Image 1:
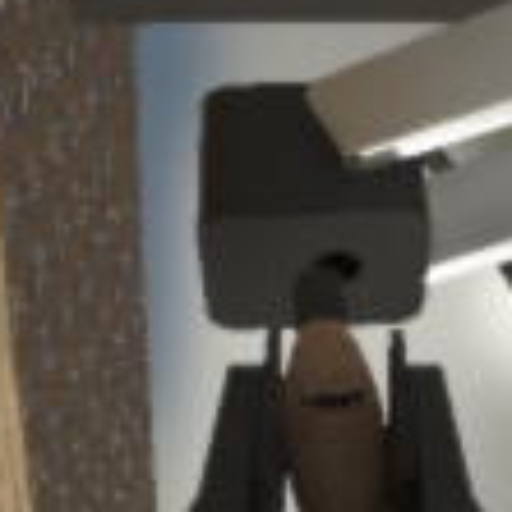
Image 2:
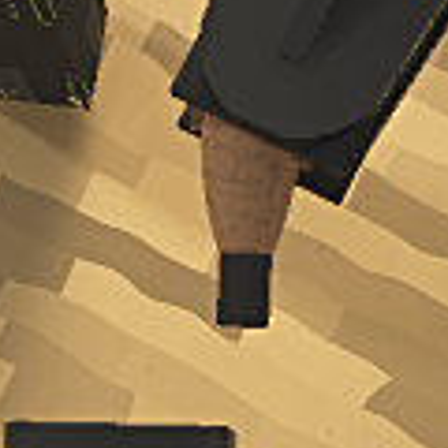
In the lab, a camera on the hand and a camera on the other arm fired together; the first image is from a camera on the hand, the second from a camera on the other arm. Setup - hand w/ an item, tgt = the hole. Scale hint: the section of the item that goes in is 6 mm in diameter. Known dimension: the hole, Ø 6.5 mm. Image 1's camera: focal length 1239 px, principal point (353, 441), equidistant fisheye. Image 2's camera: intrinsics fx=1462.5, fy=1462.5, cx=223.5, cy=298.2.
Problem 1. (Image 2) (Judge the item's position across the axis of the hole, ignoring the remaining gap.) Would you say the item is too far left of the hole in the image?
No
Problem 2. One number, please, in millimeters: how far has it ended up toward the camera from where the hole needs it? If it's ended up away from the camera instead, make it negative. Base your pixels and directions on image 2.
-2.1 mm
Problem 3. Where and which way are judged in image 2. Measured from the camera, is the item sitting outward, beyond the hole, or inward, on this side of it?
Outward
